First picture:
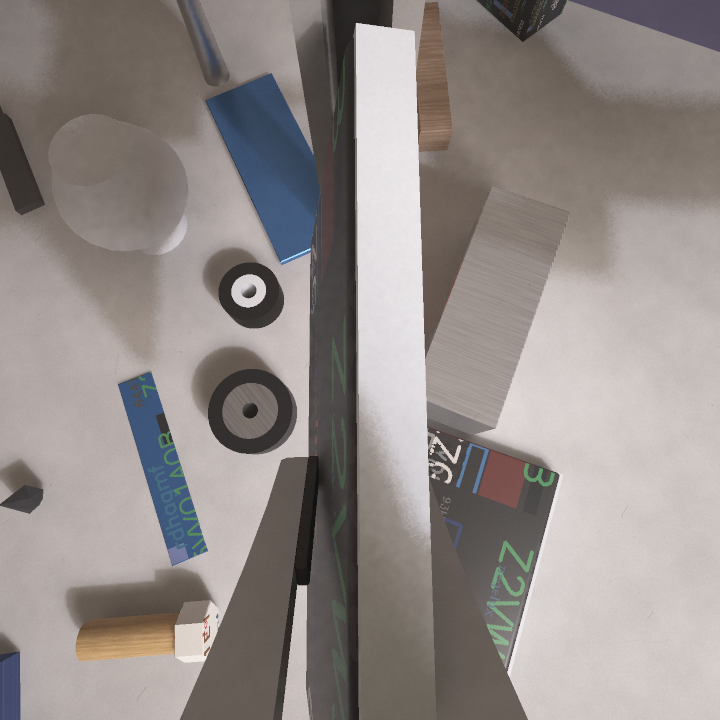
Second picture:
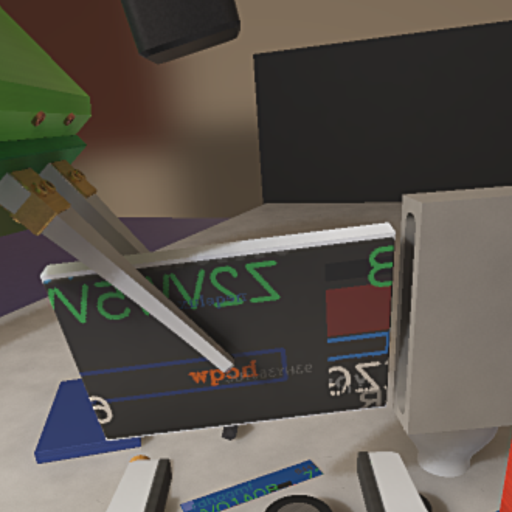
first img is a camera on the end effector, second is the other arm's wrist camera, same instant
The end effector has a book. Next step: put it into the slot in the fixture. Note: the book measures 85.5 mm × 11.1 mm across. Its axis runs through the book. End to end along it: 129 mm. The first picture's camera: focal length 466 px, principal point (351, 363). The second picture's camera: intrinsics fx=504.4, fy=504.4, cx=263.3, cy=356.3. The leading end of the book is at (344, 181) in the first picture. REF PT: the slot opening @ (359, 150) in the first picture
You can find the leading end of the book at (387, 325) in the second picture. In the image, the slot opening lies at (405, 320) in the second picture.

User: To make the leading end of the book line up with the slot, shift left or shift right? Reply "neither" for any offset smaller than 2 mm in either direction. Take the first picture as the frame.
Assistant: Right
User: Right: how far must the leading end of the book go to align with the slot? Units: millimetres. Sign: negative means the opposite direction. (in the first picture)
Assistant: 3.7
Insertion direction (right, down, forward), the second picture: [1.00, -0.09, 0.02]
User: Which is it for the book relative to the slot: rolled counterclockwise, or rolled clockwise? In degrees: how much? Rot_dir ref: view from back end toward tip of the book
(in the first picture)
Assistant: Clockwise, 11°
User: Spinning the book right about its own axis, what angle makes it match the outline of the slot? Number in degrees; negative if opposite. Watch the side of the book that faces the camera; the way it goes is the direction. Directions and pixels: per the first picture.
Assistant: -11
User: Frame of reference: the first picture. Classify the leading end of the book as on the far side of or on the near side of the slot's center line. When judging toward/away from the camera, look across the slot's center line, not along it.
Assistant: Far side
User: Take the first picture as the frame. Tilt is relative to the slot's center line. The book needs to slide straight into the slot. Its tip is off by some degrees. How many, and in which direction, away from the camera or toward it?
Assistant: 3 degrees, toward the camera.
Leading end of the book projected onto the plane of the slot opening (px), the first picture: (344, 158)
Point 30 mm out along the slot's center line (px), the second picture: (332, 327)
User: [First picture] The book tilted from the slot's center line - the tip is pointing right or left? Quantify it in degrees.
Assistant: Right, 1°
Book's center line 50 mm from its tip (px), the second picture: (268, 339)
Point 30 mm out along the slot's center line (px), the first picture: (362, 268)
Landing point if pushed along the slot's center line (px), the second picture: (402, 323)
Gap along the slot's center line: 6.3 mm
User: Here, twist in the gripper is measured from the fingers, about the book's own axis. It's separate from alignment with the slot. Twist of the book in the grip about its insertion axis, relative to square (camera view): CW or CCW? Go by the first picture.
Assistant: CW
